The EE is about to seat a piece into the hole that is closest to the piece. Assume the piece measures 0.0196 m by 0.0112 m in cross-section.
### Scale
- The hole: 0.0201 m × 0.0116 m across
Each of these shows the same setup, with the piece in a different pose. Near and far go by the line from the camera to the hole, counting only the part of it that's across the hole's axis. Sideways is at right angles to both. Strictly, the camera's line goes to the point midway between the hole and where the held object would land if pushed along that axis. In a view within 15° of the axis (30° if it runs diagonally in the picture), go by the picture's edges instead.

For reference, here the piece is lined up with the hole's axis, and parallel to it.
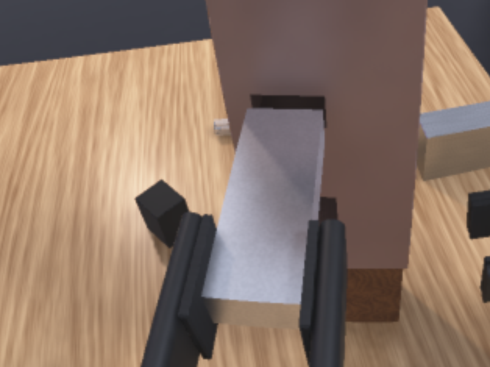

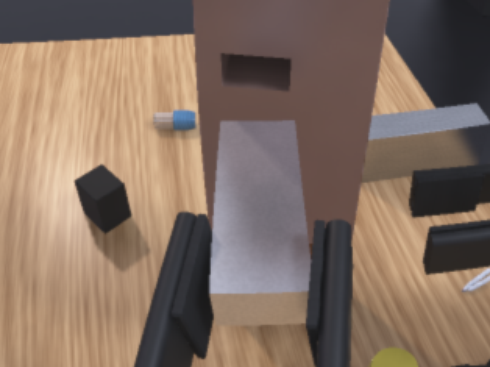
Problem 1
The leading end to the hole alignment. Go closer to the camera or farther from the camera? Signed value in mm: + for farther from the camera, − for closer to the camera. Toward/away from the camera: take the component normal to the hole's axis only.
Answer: -7.4

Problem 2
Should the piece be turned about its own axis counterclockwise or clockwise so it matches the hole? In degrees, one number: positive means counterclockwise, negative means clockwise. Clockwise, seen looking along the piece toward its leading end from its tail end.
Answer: -2
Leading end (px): (258, 137)
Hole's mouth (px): (255, 72)

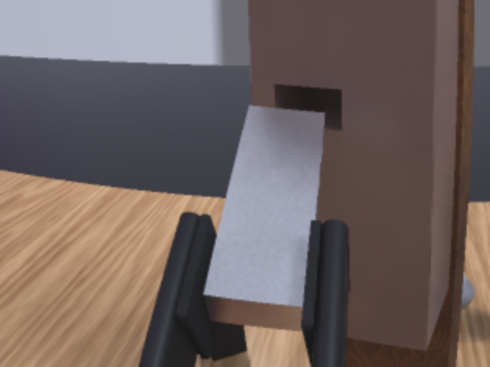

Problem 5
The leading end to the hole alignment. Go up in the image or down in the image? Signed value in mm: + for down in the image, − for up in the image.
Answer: -2.6

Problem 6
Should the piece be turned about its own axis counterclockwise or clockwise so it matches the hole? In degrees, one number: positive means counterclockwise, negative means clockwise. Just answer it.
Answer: +10
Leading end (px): (286, 125)
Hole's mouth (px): (307, 107)

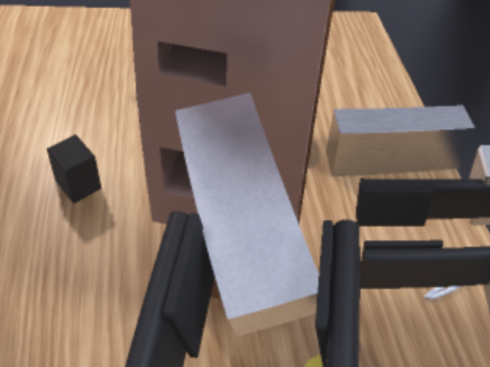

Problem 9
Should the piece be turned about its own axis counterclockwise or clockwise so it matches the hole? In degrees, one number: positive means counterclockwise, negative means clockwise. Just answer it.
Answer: -10
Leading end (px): (216, 116)
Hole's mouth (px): (191, 64)

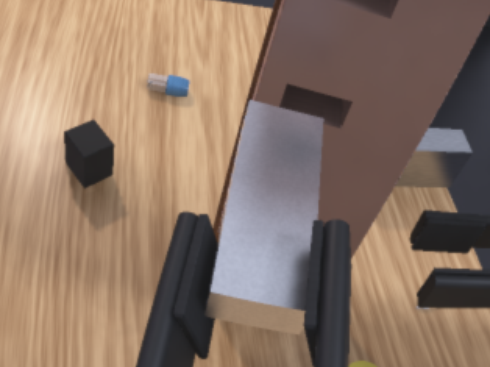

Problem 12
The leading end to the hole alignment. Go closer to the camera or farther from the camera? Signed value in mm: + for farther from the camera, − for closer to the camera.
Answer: +8.5

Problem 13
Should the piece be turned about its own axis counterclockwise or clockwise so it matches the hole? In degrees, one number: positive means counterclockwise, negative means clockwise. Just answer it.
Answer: 0
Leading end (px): (281, 124)
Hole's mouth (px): (314, 106)
